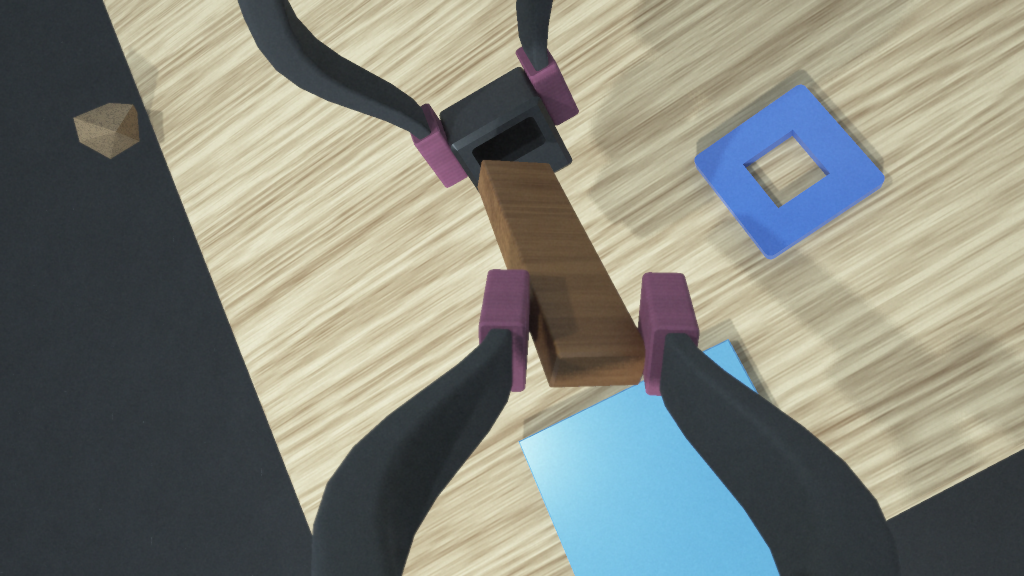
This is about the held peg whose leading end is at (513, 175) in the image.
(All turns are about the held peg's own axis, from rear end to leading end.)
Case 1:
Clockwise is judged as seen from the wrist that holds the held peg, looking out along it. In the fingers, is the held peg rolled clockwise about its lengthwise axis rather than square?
Yes
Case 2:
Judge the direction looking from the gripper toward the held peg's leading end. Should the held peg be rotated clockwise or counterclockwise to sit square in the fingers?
Counterclockwise
